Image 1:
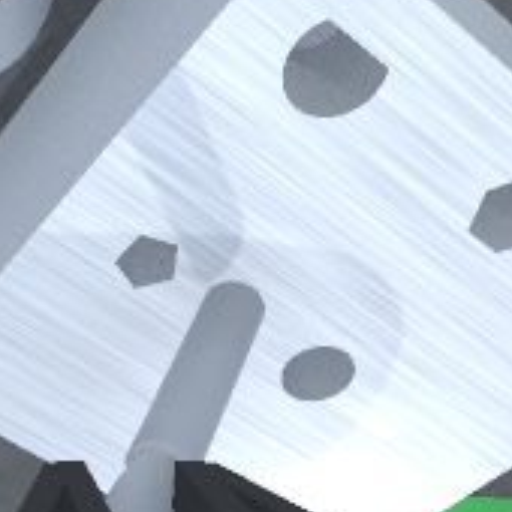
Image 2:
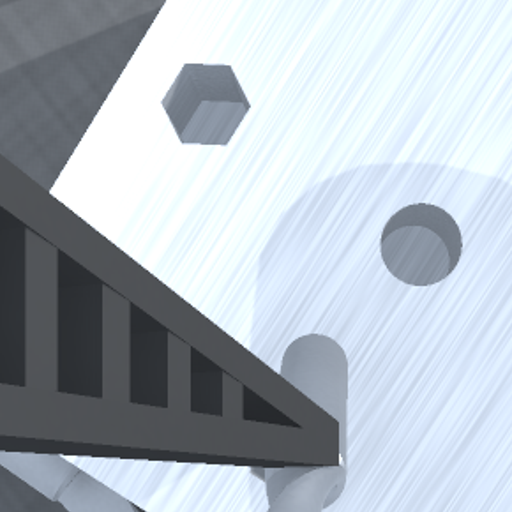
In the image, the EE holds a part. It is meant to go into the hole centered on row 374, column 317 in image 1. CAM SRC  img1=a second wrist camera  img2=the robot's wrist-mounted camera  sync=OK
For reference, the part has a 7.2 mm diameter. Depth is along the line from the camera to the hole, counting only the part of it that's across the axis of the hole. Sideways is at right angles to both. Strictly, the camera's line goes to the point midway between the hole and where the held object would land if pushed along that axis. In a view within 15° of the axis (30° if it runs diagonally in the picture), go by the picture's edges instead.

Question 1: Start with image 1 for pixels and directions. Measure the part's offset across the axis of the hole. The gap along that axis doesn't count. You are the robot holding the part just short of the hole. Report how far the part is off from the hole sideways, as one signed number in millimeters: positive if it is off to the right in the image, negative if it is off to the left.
-7 mm

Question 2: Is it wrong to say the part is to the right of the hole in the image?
Yes

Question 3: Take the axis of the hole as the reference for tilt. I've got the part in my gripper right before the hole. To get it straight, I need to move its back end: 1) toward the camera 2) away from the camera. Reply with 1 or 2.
2

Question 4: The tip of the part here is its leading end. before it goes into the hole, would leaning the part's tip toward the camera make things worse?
no

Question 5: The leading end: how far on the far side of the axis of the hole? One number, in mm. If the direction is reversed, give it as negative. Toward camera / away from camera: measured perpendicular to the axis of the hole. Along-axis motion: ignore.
-16
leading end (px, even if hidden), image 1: [235, 304]
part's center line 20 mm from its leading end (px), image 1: [189, 404]
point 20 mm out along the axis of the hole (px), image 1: [348, 486]
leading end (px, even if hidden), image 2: [314, 363]
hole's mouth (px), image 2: [421, 244]
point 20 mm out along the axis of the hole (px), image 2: [433, 218]
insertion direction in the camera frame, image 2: [0.04, -0.08, 1.00]
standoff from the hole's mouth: 2 mm
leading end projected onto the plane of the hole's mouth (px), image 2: [315, 364]
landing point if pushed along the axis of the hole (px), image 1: [232, 292]

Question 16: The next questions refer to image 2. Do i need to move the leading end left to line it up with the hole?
no
